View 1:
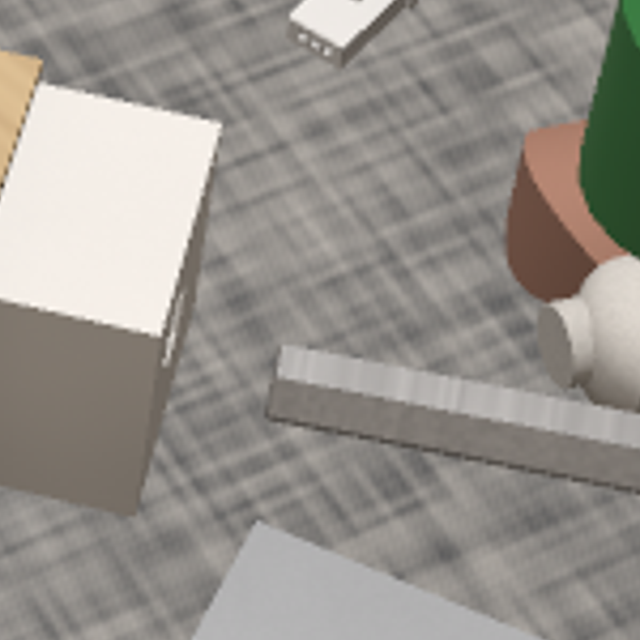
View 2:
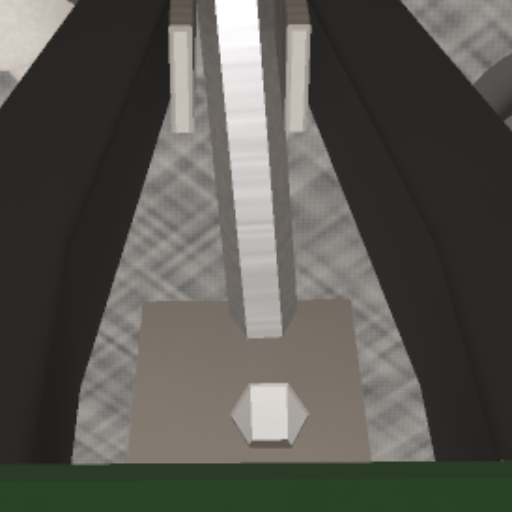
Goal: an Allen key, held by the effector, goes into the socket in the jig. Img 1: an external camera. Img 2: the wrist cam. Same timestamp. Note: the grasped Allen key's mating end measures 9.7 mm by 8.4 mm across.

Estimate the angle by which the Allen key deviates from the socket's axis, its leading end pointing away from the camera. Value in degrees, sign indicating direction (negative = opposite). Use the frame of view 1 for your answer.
-1
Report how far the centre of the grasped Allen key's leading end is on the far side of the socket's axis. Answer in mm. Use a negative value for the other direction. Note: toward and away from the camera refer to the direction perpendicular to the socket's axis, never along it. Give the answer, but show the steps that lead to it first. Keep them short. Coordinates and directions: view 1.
View 1: leading end at [270, 381], socket at [175, 324]
View 2: leading end at [263, 315], socket at [269, 414]
Let g be the gap along the axis, d the offset away from view 1's camera, and s the offset downward in view 1
s ≈ 3.8 mm
In view 1 it looks 12.1 mm out along the axis: 1.0 g + 0.07 d = 12.1
In view 2 it looks -0.5 mm across the axis (right is positive): -0.64 d + 0.77 s = -0.5
Solving: g = 11.7 mm, d = 5.4 mm
Answer: +5.4
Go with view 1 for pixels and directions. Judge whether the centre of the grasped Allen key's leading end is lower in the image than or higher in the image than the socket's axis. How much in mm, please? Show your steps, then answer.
Leading end at [270, 381], socket at [175, 324]
Gap along the axis ≈ 11.8 mm
Pushed straight in, it lands at [170, 358]
Its miss has a component of 33.5 px down in the image
Scale that way ≈ 8.7 px/mm
Offset = 33.5 / 8.7 = 3.9 mm
Answer: 3.9 mm lower
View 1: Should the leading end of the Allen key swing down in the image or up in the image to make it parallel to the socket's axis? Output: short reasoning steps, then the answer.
Leading end at [270, 381]
30 mm back along its center line: [530, 432]
If it were straight, that would be at [529, 441]
The difference has a component of 8.7 px up in the image
At about 8.78 px/mm, that's 8.7 / 8.78 = 1.0 mm
Its rear end leans asin(1.0 / 30) = 2° that way, so its leading end points down in the image
Answer: Up
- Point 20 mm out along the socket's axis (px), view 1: [347, 364]
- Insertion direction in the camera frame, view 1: [-0.96, -0.22, 0.16]
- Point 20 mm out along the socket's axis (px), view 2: [266, 311]
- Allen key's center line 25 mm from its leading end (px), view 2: [251, 178]
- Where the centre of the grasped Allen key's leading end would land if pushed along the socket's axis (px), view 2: [265, 373]
